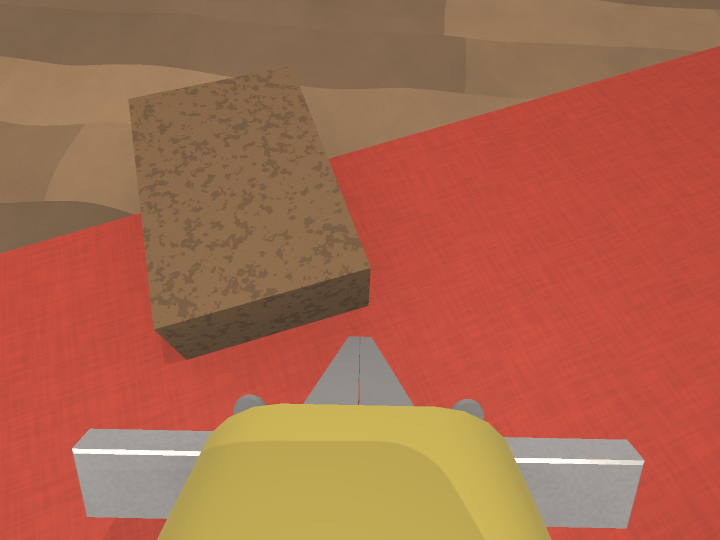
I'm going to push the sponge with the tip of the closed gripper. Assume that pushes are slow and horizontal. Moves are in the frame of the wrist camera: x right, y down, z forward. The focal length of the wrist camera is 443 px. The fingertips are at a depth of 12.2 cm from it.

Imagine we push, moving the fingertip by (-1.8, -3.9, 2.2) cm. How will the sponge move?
It slides, and turns counterclockwise by about 10° (seen from above).
